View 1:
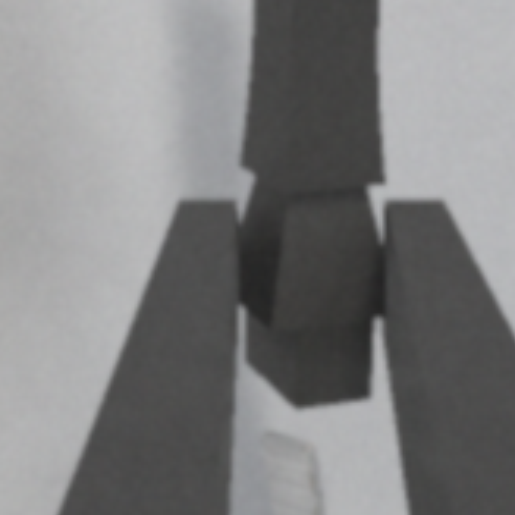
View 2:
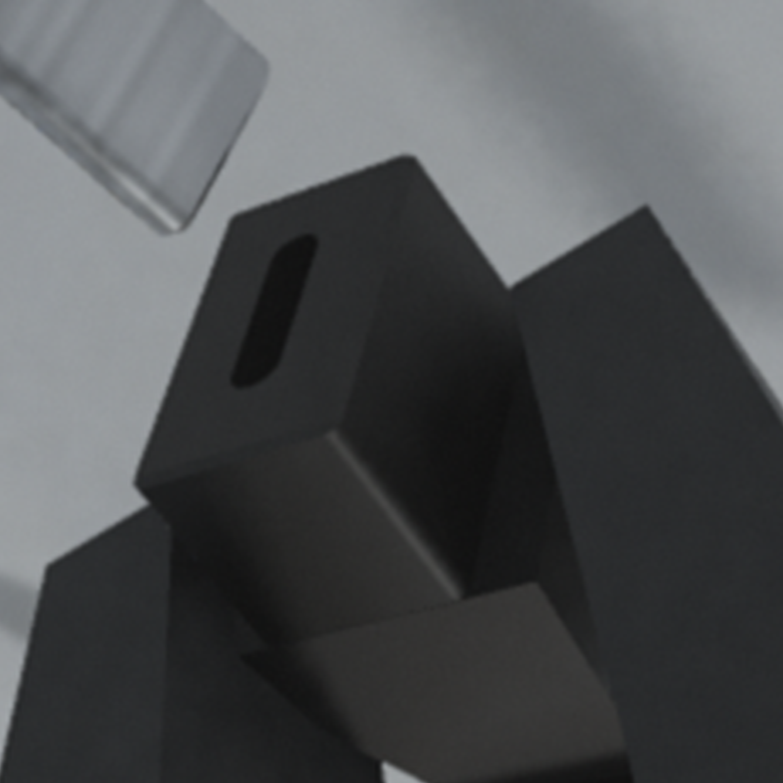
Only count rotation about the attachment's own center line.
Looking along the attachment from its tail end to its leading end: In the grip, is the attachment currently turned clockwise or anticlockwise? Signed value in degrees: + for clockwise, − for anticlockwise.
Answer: -22

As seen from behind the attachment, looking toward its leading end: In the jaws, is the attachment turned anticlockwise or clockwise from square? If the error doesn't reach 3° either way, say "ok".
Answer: anticlockwise

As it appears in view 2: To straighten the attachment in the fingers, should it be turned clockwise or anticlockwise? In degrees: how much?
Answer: anticlockwise, 22°
